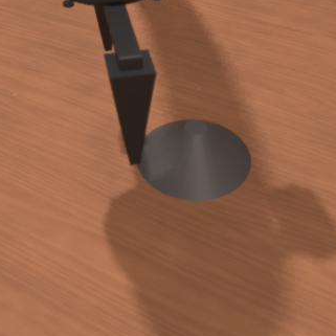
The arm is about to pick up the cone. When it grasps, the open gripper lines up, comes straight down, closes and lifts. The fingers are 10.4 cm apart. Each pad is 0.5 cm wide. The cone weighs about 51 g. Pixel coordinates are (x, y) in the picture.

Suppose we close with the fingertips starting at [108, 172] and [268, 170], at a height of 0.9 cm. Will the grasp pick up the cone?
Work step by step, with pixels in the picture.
Way in: clear.
The fingers overlap it by 0.6 cm from their tips.
They meet a corner or a slope.
That's too steep for friction to hold.
Answer: No
